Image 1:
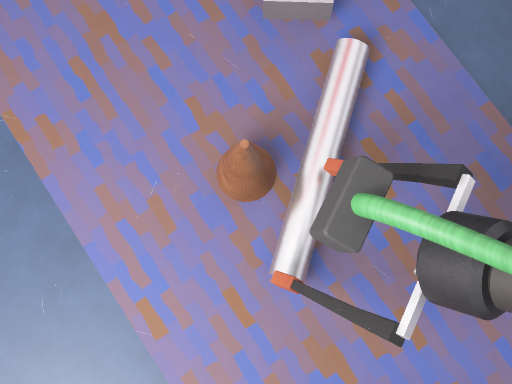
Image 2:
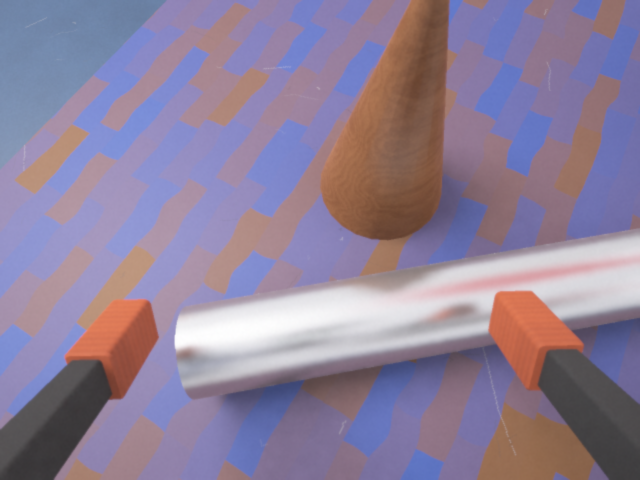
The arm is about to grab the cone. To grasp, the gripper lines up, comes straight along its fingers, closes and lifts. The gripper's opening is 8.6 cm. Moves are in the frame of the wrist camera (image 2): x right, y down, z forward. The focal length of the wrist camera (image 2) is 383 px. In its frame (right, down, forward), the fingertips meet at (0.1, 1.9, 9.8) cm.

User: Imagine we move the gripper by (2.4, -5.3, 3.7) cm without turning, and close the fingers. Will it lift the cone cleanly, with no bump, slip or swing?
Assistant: Yes

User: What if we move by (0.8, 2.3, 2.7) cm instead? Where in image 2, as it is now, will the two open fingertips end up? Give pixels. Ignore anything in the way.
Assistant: (213, 372) and (476, 366)

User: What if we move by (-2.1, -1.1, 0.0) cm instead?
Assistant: (75, 277) and (410, 270)
